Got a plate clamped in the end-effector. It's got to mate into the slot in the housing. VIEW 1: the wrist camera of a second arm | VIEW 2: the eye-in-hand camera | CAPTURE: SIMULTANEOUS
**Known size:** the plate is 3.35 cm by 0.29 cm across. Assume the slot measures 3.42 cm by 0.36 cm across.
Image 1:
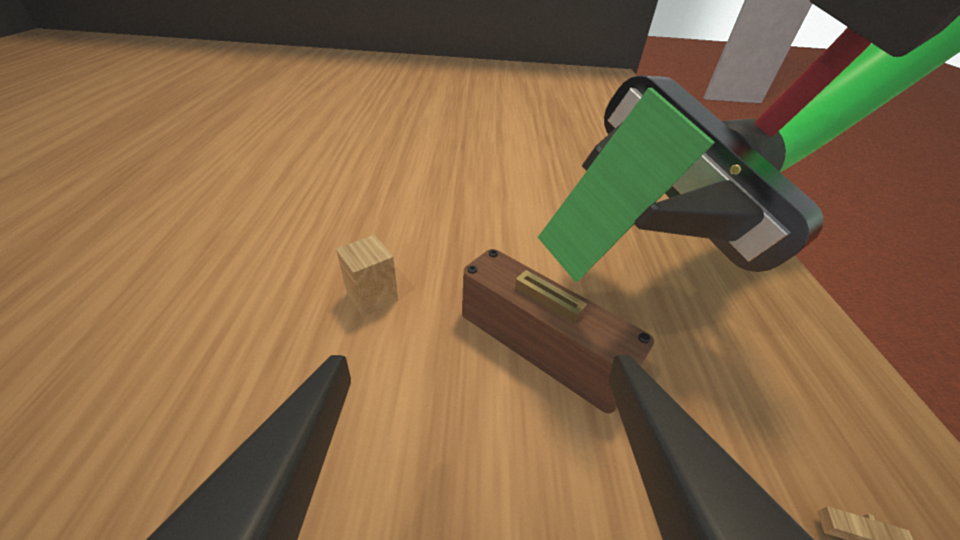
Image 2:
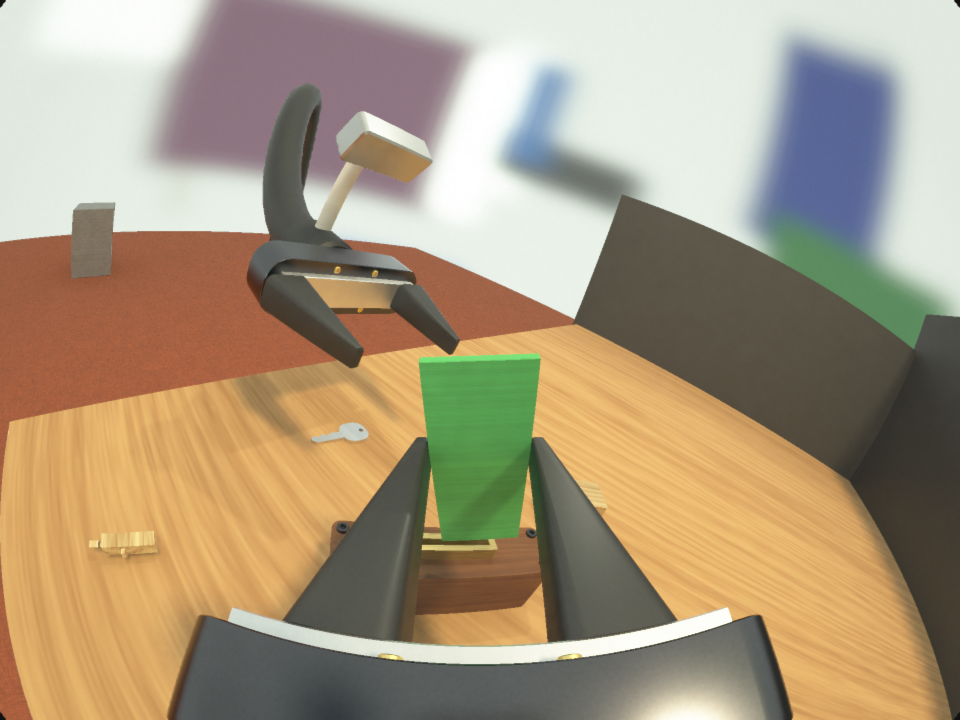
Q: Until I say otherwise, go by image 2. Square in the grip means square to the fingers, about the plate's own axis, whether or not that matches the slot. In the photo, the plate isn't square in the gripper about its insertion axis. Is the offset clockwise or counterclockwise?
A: Counterclockwise
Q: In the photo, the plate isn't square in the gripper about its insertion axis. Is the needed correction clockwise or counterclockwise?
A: Clockwise
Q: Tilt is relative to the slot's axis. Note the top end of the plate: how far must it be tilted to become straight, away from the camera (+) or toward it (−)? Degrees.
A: 15.4°
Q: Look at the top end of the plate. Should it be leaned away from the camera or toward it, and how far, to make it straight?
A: Away from the camera, 15.4 degrees
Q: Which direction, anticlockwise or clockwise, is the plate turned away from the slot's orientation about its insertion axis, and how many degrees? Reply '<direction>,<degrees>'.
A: clockwise,10.2
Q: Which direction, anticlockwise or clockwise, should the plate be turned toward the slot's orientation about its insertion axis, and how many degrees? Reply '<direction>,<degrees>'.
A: anticlockwise,10.2
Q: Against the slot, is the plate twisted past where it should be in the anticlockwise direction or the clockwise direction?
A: clockwise
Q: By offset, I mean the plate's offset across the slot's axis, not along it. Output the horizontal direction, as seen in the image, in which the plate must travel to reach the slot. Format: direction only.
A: left
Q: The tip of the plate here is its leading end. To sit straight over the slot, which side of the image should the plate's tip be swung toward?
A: Left
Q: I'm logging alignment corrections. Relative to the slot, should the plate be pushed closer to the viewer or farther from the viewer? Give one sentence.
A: It should be pushed farther from the viewer.
